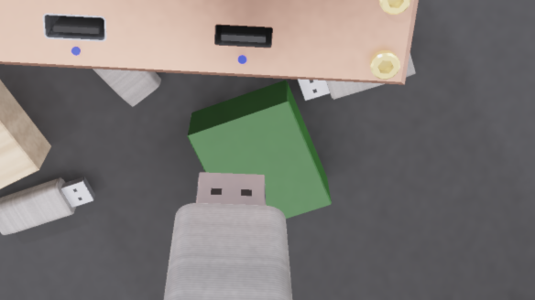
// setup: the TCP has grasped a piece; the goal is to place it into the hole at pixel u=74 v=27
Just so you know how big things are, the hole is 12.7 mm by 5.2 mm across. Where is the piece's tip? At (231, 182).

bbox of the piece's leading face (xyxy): [198, 171, 264, 193]
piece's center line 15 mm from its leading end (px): (229, 238)
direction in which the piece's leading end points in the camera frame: [-0.01, -0.44, 0.90]
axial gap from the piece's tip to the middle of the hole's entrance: 29.6 mm
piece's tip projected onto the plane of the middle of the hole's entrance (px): (235, 106)
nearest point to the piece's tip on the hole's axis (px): (32, 90)
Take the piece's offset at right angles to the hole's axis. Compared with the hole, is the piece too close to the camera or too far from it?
Too far
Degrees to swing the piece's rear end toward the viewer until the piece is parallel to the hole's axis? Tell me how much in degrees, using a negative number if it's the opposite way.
1.7
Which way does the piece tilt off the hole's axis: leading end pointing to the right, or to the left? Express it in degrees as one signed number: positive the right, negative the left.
-1.6
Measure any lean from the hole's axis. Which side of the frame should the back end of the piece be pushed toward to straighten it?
Left
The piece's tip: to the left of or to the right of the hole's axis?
right
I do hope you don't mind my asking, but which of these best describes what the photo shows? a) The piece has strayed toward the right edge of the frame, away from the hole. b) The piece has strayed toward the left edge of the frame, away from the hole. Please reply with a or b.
a
